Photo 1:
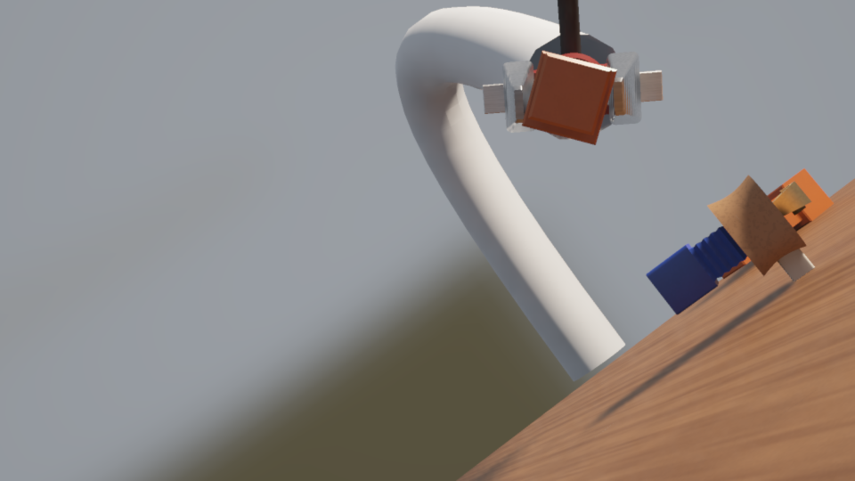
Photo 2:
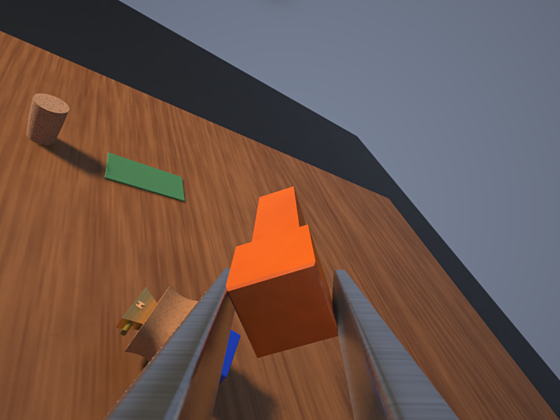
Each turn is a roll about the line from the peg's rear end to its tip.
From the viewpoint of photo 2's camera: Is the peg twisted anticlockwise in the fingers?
yes

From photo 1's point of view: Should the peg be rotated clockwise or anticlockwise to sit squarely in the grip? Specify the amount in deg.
anticlockwise, 19 degrees

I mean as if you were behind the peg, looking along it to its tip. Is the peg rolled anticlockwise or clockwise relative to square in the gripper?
anticlockwise

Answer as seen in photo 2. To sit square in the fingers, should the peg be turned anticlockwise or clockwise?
clockwise
